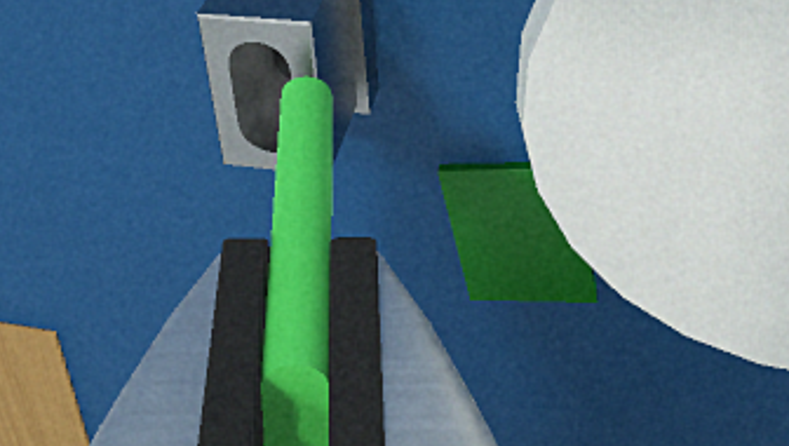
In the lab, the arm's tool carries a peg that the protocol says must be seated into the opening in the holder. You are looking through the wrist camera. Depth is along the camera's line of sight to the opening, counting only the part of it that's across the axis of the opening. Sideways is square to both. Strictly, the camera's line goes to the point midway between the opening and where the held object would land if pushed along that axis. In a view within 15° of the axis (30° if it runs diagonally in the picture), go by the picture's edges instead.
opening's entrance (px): [263, 98]
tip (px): [307, 124]
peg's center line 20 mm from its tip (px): [303, 230]
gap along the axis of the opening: 4 mm
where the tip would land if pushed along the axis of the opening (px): [314, 109]
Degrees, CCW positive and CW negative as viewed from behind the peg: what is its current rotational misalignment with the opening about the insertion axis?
-5°
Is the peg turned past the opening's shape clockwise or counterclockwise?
clockwise
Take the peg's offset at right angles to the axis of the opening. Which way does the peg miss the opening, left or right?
right
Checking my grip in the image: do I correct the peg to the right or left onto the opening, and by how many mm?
Left, 7 mm
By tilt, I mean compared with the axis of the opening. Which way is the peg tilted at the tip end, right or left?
Left
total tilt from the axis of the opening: 15°
